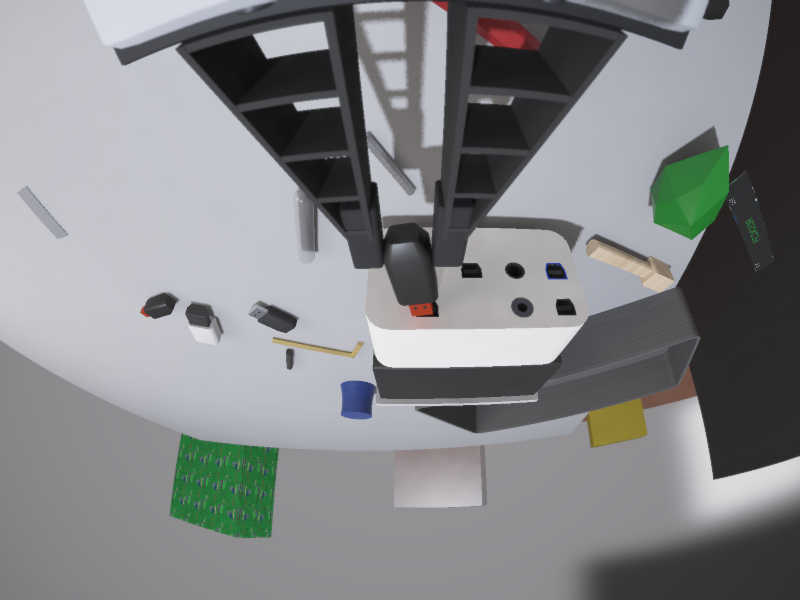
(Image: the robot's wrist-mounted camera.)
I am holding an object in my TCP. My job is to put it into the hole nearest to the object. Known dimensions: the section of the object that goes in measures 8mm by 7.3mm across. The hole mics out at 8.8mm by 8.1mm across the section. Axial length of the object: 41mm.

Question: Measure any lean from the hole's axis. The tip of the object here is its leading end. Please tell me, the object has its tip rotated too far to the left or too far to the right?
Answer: Too far to the right.
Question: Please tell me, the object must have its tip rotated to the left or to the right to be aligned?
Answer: To the left.
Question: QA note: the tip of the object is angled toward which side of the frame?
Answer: Right
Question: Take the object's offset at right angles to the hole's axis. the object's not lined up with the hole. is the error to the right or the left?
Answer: to the left
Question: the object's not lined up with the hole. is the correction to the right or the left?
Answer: to the right
